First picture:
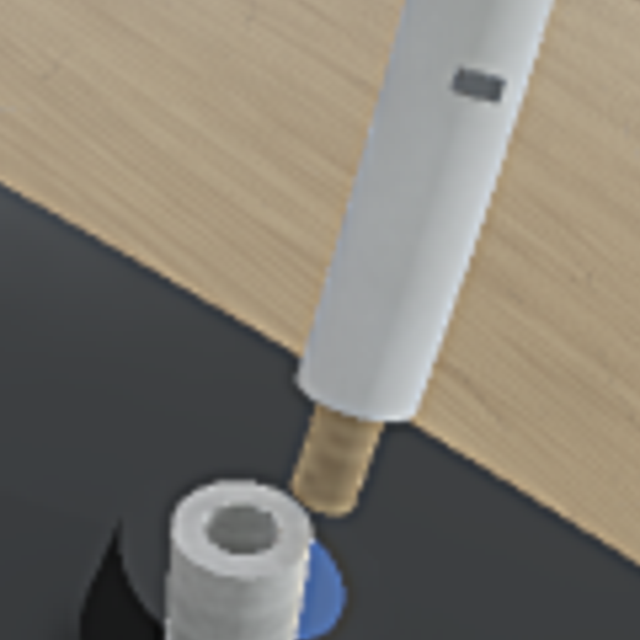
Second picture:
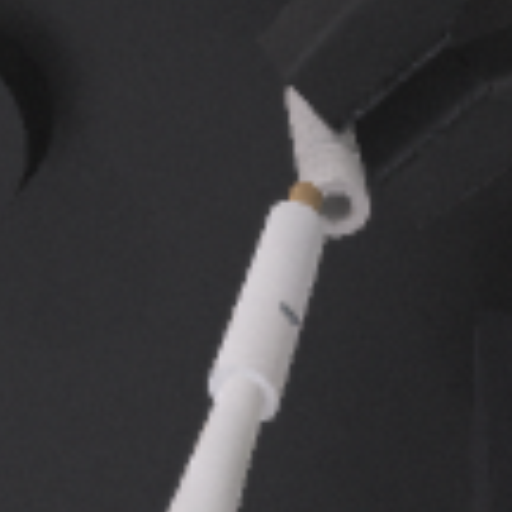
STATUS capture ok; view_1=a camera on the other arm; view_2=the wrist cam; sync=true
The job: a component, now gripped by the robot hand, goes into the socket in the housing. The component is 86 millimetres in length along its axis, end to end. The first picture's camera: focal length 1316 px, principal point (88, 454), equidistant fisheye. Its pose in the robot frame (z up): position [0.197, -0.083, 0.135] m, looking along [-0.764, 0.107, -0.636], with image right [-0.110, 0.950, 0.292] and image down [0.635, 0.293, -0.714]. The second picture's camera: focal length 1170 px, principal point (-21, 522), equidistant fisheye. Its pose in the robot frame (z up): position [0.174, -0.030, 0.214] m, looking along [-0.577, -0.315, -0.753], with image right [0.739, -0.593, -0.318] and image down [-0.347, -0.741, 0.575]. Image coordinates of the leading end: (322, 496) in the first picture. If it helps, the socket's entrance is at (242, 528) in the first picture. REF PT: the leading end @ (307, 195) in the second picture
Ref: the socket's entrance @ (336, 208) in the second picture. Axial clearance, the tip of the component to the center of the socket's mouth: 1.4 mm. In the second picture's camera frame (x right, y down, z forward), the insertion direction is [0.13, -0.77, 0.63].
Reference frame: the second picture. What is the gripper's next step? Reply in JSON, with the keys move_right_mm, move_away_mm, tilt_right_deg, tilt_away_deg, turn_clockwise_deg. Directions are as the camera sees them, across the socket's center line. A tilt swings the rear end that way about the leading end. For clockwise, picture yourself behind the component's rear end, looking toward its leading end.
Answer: {"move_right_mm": 3.0, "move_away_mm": 3.3, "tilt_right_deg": 13, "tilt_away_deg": 6, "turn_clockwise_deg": 0}
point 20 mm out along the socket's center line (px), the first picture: (273, 197)
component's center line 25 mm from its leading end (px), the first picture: (464, 50)
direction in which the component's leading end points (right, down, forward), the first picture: [-0.19, 0.84, 0.50]
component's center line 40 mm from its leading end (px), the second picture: (227, 441)
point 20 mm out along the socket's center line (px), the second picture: (355, 327)
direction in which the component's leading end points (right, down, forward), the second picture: [0.37, -0.71, 0.60]
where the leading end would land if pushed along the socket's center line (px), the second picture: (305, 188)
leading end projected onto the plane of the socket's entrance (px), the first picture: (319, 515)
